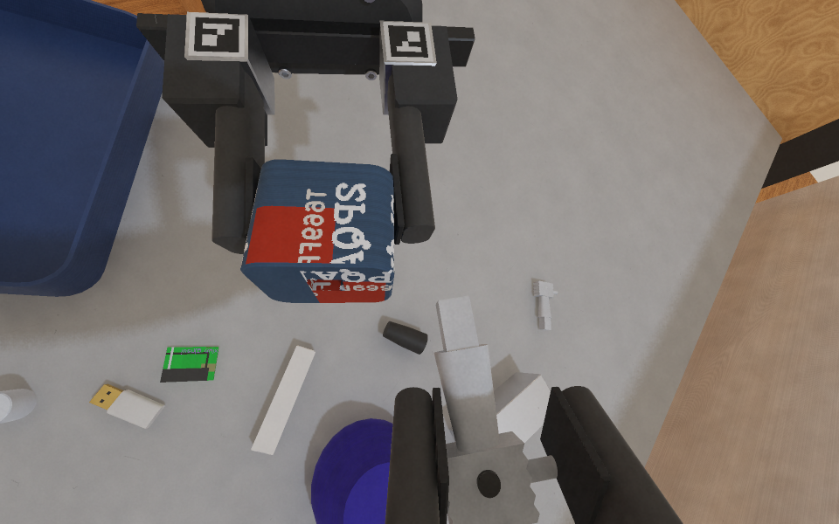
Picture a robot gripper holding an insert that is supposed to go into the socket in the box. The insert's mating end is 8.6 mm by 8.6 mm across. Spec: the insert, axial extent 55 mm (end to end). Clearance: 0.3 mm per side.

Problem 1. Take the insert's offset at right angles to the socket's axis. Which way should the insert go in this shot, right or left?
It should go left.

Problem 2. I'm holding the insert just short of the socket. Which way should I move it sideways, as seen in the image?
Left.

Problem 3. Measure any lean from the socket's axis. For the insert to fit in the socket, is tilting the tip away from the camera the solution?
Yes

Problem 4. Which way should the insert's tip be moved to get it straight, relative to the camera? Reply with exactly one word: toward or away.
away

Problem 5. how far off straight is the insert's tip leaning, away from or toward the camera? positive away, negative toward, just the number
-9.3°

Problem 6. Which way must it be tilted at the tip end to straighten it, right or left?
right

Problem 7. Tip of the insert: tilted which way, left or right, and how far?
7.7° to the left

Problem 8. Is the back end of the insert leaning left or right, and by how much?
Right, 7.7°
